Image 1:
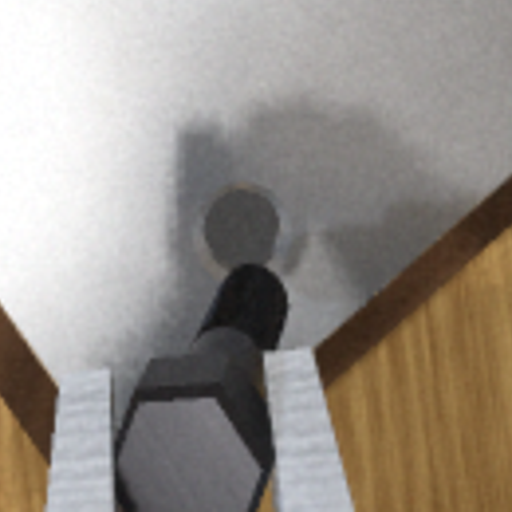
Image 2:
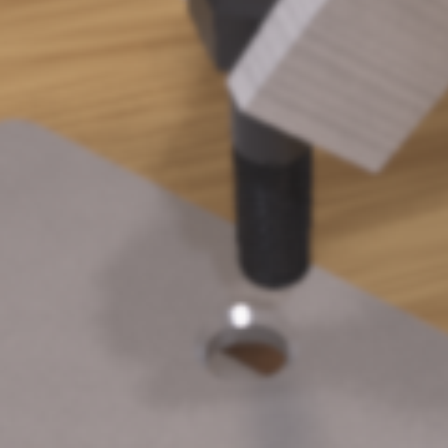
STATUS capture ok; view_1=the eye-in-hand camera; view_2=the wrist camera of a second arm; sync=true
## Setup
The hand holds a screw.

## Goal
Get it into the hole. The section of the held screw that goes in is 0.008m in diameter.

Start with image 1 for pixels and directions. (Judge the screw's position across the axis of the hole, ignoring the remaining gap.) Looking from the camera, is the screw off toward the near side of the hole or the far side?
Far side
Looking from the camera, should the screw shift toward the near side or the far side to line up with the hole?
Near side
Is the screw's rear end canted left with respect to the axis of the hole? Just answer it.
Yes
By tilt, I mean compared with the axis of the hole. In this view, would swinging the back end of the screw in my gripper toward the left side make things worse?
Yes
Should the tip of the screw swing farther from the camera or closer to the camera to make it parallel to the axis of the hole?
Closer
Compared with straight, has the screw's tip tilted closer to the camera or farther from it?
Farther from the camera.
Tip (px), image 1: (253, 300)
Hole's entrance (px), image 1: (242, 234)
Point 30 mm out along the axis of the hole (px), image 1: (264, 341)
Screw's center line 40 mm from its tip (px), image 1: (185, 475)
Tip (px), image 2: (274, 262)
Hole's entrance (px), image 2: (246, 343)
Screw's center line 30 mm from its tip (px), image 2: (270, 47)
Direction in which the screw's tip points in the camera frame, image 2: [-0.02, 0.44, 0.90]
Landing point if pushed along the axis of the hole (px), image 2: (277, 335)
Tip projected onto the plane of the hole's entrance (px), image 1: (247, 266)
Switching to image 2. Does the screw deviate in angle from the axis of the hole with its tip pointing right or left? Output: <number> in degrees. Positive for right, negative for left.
-1
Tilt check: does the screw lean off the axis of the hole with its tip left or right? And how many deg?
Left, 1°
